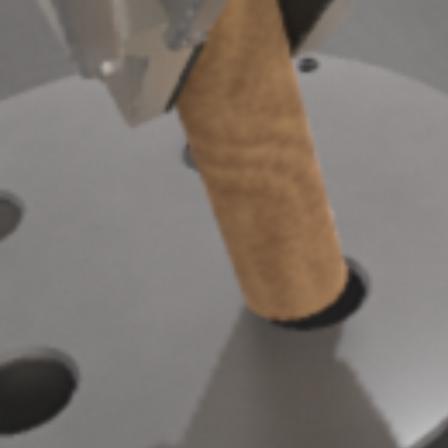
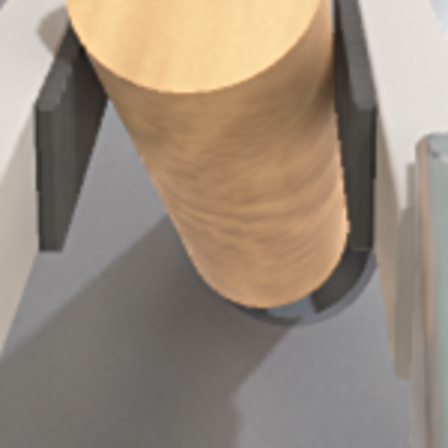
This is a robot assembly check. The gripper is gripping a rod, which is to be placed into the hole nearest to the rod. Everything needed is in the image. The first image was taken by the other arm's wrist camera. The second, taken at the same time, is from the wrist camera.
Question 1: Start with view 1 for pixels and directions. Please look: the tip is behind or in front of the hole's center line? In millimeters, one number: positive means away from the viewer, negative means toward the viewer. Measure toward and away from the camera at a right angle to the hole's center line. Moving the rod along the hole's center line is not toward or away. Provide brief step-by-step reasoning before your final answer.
View 1: tip at (294, 282), hole at (312, 289)
View 2: tip at (266, 220), hole at (292, 229)
Let g be the gap along the axis, d the offset away from view 1's camera, and s the offset to the right in view 1
s ≈ -3.9 mm
In view 1 it looks 2.6 mm out along the axis: 0.77 g + 0.64 d + 0.01 s = 2.6
In view 2 it looks 1.1 mm out along the axis: 0.25 g + 0.9 d - 0.35 s = 1.1
Solving: g = 4.8 mm, d = -1.6 mm
So: -1.6
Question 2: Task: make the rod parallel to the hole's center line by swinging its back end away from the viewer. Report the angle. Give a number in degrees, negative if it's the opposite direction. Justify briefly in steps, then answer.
Tip at (294, 282)
50 mm back along its center line: (241, 108)
If it were straight, that would be at (258, 102)
The difference has a component of 2.7 px toward the viewer
At about 2.47 px/mm, that's 2.7 / 2.47 = 1.1 mm
Its back end leans asin(1.1 / 50) = 1° that way, so its tip points away from the viewer
So: 1
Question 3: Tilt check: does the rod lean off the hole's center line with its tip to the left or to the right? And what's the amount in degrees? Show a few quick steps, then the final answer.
Tip at (294, 282)
50 mm back along its center line: (241, 108)
If it were straight, that would be at (258, 102)
The difference has a component of 18.1 px to the left
At about 4.71 px/mm, that's 18.1 / 4.71 = 3.8 mm
Its back end leans asin(3.8 / 50) = 4° that way, so its tip points to the right
So: Right, 4°
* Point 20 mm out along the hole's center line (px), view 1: (300, 225)
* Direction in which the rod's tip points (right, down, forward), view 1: [0.15, 0.65, 0.74]
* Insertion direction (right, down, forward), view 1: [0.08, 0.68, 0.73]
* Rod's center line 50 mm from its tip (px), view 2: (235, 108)
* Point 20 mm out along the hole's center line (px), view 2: (294, 194)
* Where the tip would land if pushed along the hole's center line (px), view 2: (266, 228)
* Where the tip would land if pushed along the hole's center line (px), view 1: (297, 296)
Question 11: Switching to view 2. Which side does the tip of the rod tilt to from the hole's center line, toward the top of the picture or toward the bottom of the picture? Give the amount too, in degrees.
Down, 1°
